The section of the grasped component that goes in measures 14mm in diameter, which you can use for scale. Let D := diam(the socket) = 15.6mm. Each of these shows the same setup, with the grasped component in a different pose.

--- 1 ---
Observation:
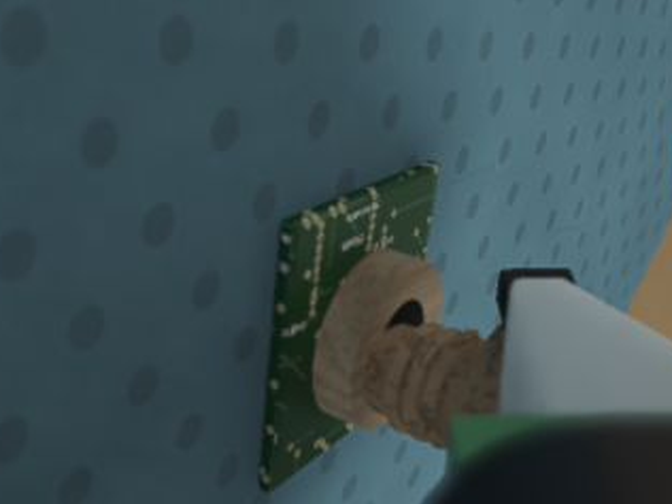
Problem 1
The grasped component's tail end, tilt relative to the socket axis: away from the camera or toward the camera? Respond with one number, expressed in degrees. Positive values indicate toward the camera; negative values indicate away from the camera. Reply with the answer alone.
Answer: 12
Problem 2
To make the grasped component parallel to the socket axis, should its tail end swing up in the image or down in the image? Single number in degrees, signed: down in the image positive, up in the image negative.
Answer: 2
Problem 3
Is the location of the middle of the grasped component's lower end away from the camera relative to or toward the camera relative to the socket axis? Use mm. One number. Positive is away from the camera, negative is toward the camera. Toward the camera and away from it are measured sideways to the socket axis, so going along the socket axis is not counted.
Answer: -4
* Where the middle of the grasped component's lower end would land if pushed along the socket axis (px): [381, 364]

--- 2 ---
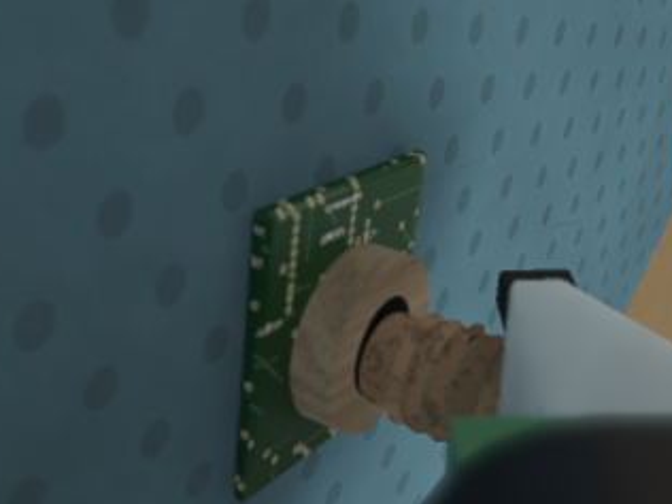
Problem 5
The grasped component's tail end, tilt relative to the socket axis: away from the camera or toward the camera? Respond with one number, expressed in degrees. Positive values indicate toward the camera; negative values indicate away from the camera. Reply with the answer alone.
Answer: 1
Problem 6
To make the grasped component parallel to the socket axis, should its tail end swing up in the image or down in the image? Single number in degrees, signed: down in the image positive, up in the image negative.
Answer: 0
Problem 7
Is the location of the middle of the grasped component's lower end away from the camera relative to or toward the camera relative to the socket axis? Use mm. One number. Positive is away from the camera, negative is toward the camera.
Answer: 1
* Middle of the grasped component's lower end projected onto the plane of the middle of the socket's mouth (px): [382, 355]
